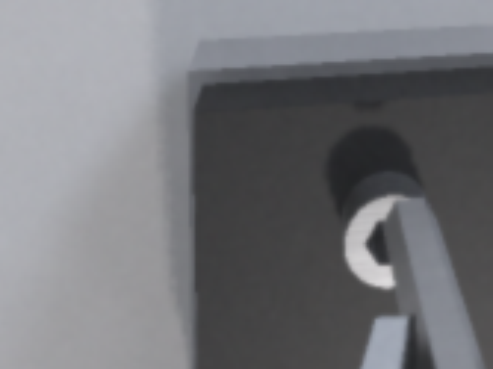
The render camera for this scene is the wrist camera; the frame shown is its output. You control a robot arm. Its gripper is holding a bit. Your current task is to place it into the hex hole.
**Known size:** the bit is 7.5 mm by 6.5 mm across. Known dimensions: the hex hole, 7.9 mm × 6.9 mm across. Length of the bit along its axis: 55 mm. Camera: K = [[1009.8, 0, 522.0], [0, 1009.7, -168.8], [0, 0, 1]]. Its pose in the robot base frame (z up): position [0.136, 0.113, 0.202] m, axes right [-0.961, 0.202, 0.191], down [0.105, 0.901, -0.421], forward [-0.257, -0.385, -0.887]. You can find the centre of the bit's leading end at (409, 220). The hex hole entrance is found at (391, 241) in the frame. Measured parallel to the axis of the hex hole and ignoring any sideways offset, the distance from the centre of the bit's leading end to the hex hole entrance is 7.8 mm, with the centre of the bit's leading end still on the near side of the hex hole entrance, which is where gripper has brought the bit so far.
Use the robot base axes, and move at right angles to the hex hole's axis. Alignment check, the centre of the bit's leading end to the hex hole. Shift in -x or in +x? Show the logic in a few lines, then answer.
Move right ≈ -3.1 mm, along [-0.99, -0.09, 0.10]
Move away from the camera ≈ 5.7 mm, along [-0.12, 0.89, -0.44]
x: -3.1 × -0.99 + 5.7 × -0.12 = 2.4 mm
Answer: +x
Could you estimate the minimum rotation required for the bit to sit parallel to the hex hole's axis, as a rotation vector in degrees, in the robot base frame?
[0, 0, 0]
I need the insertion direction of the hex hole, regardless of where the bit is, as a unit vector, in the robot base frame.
[-0.05, -0.45, -0.89]
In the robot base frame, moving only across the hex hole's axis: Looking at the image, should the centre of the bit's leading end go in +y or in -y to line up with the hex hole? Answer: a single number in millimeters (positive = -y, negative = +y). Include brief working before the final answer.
Move right ≈ -3.1 mm, along [-0.99, -0.09, 0.10]
Move away from the camera ≈ 5.7 mm, along [-0.12, 0.89, -0.44]
y: -3.1 × -0.09 + 5.7 × 0.89 = 5.4 mm
Answer: -5.4
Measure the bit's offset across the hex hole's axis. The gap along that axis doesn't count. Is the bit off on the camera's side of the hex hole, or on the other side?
the camera's side
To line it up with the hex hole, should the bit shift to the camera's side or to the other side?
the other side
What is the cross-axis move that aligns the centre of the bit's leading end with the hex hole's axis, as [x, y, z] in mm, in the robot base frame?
[2.4, 5.3, -2.8]
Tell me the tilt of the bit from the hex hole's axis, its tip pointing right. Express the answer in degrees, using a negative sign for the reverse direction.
0
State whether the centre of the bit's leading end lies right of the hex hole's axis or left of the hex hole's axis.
right
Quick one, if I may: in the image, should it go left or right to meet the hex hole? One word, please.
left
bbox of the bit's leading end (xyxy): [387, 199, 430, 240]
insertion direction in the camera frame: [-0.22, -0.03, 0.98]
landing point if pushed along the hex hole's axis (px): (403, 198)
